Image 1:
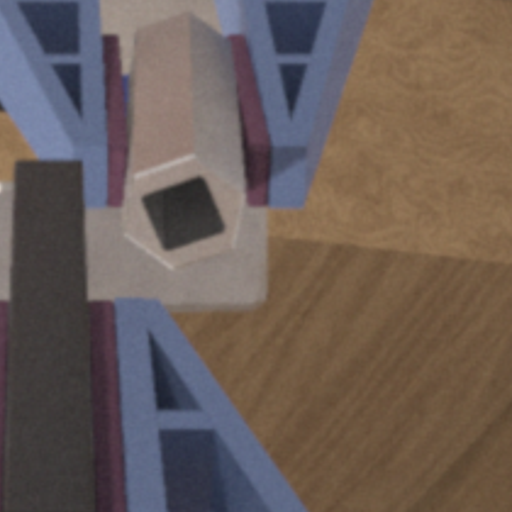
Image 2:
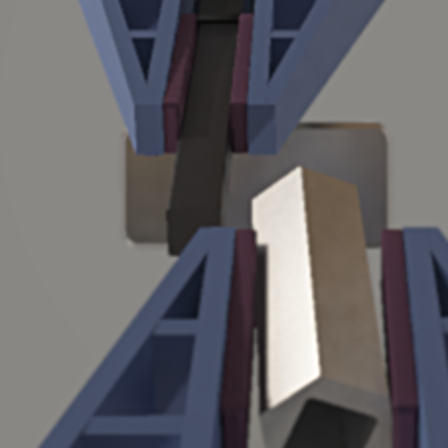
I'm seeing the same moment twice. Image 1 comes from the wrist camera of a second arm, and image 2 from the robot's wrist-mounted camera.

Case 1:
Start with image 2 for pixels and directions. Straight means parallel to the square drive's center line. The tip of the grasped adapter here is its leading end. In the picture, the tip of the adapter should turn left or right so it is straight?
right
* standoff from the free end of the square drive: 10.7 mm
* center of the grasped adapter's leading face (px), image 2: (308, 217)
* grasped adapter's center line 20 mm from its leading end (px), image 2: (317, 317)
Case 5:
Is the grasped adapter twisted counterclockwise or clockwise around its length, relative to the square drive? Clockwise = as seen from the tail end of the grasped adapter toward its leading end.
clockwise
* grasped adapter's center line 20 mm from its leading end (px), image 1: (181, 130)
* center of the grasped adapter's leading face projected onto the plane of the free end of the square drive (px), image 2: (308, 172)
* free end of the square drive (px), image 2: (194, 232)
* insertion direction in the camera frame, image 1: [0.00, 0.42, -0.91]
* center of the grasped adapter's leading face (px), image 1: (183, 213)
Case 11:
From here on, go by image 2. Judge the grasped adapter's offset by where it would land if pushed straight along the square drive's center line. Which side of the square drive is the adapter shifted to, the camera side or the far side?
The camera side, 8.9 mm.
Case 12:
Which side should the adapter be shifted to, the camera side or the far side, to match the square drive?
The far side, 8.9 mm.
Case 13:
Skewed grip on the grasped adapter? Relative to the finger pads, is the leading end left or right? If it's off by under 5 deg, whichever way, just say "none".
none
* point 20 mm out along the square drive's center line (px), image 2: (181, 326)
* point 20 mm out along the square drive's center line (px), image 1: (48, 103)
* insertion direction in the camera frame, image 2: [-0.02, -0.43, 0.90]
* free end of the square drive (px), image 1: (48, 190)
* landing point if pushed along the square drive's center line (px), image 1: (190, 265)
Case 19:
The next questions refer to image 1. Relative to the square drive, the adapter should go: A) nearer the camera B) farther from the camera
A
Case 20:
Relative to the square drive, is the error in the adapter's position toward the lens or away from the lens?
Away from the lens
